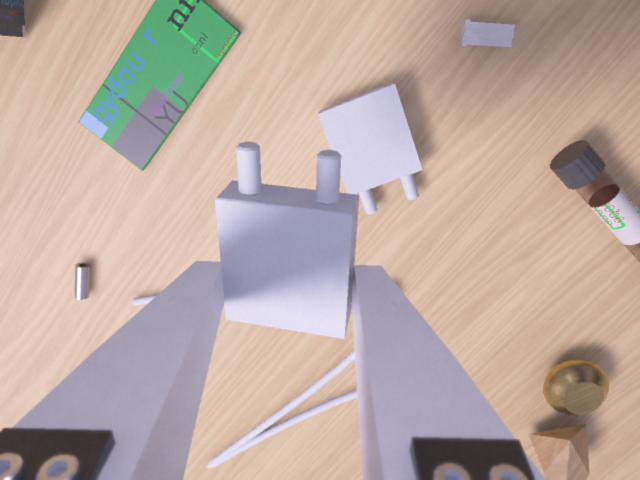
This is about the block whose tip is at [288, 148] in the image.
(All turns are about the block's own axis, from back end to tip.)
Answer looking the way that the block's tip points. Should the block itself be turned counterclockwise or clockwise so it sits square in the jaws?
clockwise

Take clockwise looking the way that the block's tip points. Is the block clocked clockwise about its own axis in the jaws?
no
